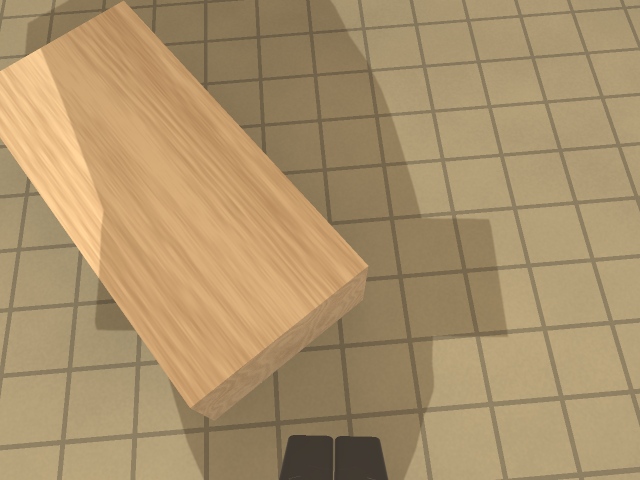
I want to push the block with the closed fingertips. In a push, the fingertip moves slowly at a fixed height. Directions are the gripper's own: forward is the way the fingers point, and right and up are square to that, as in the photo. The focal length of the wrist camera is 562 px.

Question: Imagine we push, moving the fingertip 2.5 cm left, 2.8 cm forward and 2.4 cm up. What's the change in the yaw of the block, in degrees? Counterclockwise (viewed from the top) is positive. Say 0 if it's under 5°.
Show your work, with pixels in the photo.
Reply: The push goes from [333, 476] to [226, 297].
In the photo, it goes mostly up.
The center of mass is at [165, 195]. Projected to the push's height, it's at [163, 191].
The push's line passes through the center of mass.
Pushing up, through the center of mass, slides it with almost no turn.
Answer: 0

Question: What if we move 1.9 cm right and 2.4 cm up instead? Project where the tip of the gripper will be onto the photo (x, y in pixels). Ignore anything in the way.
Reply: [438, 386]

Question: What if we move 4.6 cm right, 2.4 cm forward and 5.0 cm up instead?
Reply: [572, 202]
